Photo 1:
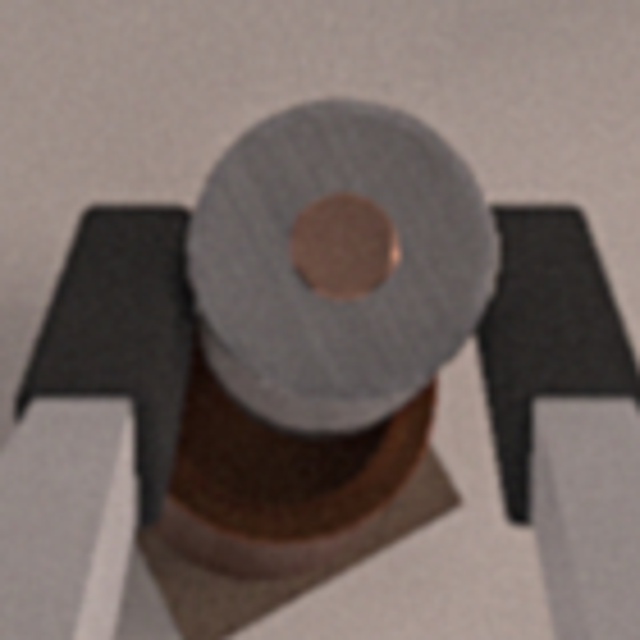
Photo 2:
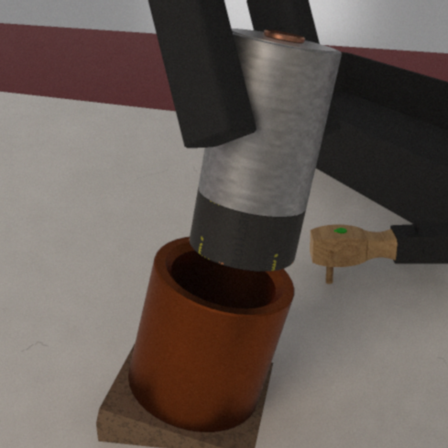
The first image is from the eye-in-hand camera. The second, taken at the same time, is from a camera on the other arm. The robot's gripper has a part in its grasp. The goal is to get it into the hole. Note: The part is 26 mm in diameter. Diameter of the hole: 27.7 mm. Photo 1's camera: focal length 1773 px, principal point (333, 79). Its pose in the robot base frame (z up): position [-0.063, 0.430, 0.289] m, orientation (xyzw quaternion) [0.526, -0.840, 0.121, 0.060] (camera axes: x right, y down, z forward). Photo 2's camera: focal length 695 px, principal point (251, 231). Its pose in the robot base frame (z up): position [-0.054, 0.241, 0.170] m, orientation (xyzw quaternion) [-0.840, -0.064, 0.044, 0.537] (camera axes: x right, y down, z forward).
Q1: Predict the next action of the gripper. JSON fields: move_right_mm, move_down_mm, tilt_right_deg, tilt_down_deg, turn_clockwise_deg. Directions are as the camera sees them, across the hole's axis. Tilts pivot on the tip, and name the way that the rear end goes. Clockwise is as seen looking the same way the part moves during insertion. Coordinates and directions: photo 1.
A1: {"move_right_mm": -3.2, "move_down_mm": 4.7, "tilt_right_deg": 3, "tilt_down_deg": -7, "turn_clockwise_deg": 0}
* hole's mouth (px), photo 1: (281, 380)
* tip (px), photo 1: (317, 319)
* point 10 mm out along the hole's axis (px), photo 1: (288, 361)
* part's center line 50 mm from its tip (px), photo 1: (343, 247)
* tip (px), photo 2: (242, 249)
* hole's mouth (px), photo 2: (225, 272)
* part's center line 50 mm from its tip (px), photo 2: (283, 39)
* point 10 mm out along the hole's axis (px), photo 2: (235, 238)
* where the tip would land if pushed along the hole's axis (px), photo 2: (231, 284)
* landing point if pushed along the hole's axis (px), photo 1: (309, 341)

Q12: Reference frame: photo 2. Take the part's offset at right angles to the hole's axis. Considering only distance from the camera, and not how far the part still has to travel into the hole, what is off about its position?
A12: It is too close to the camera

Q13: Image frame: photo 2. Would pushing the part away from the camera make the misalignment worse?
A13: No

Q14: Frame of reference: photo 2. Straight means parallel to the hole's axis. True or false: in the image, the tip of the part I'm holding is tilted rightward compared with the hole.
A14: True

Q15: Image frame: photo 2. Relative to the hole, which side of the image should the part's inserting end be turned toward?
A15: Left
